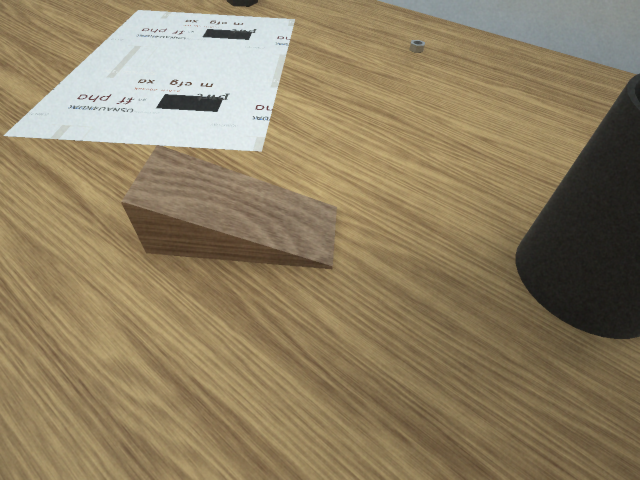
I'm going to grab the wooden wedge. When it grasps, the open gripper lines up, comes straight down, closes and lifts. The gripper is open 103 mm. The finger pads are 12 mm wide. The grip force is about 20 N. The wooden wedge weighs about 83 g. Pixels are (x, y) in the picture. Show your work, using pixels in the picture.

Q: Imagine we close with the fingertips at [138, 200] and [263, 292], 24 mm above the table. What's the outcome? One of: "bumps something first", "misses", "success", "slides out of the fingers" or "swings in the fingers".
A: Way in: clear.
The fingers overlap it by 18 mm from their tips.
They meet a corner or a slope.
That's too steep for friction to hold.
Answer: slides out of the fingers
